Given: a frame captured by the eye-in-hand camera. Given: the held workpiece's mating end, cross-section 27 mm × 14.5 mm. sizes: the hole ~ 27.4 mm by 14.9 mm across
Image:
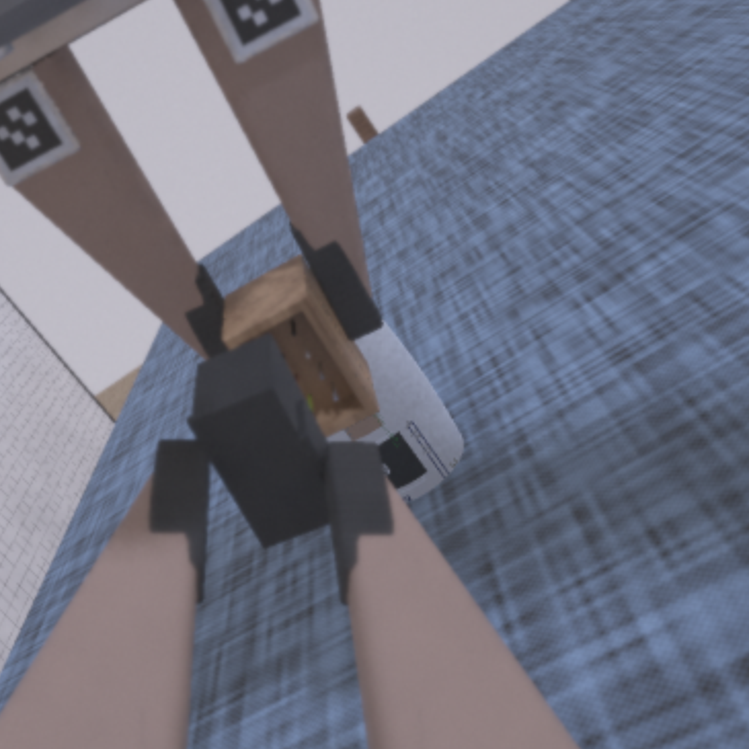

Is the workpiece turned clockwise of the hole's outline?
Yes.
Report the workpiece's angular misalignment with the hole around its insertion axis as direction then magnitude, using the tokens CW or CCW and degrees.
CW 5
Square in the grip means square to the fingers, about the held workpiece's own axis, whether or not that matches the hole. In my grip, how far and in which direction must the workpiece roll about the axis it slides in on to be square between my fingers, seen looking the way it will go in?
27° clockwise
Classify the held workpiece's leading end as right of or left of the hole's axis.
Left
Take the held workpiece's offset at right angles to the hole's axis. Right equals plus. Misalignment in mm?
-8 mm
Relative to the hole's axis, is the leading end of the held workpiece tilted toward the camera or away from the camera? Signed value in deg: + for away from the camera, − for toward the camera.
0
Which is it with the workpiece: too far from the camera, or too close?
Too close to the camera, 7 mm.
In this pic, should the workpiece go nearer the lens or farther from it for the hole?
Farther
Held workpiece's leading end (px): (265, 406)
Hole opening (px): (303, 377)
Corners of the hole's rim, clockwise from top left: (239, 344), (302, 310), (364, 409), (304, 439)
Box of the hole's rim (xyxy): [239, 310, 364, 439]
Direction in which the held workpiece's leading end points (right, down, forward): [-0.02, -0.47, 0.88]
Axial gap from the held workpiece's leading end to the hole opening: 22 mm
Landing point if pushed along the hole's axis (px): (263, 349)
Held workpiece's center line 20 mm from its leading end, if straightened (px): (268, 469)
